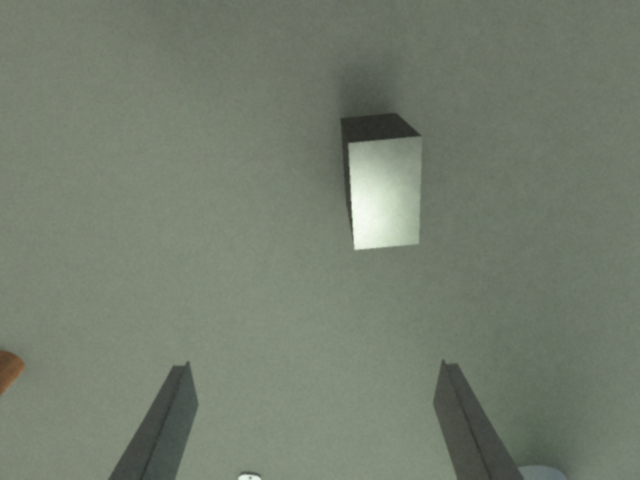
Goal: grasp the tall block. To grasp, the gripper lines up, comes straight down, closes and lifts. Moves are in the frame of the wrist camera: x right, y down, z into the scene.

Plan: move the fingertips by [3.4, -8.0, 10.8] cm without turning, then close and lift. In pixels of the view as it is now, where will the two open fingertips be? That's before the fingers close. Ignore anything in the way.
[316, 171] and [437, 171]

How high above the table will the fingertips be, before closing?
2.6 cm

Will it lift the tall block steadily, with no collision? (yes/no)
yes
